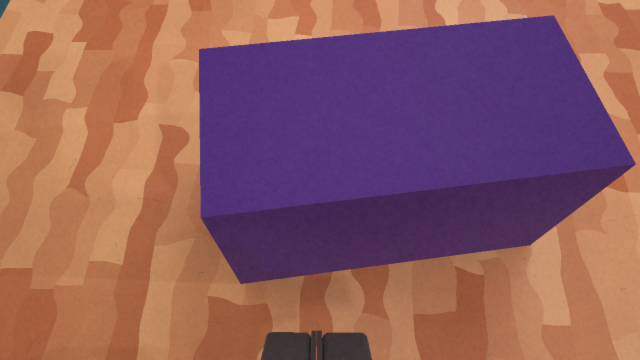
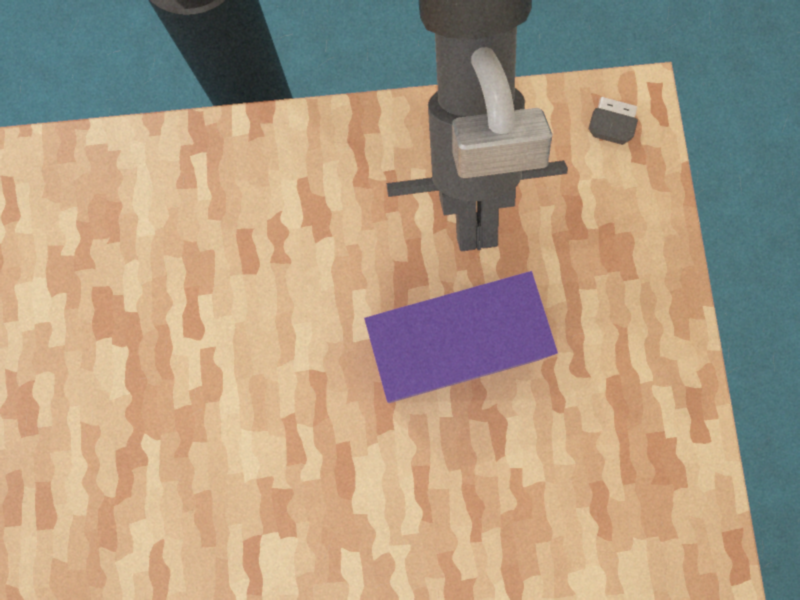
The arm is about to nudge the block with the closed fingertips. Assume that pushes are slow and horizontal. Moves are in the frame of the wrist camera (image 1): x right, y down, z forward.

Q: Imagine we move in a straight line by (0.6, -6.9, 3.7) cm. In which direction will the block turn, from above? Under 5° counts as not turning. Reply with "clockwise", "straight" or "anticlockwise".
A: clockwise

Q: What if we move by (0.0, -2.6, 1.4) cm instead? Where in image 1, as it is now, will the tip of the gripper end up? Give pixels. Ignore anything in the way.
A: (316, 260)
